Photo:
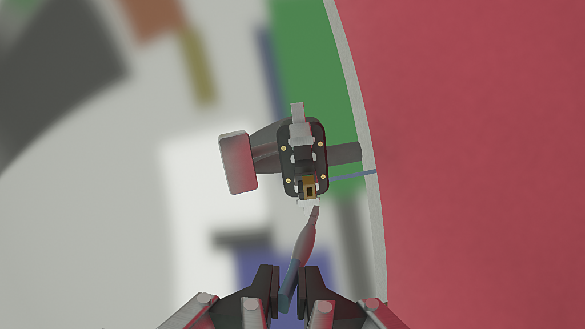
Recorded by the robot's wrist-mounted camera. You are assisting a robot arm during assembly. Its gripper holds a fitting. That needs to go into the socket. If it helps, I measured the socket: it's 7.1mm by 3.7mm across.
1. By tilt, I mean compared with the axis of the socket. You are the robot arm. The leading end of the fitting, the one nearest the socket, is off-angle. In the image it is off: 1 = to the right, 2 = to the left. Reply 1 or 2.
1

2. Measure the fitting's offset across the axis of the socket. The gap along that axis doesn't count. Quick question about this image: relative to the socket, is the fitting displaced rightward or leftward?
It's displaced rightward.

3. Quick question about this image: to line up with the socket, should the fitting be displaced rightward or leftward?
It should be displaced leftward.

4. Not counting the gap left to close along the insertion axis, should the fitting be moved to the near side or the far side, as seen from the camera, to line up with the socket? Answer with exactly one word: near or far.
far

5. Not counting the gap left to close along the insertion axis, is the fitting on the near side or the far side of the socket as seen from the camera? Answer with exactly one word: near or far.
near

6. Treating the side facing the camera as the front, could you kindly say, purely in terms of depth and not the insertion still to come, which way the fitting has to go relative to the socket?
Toward the back
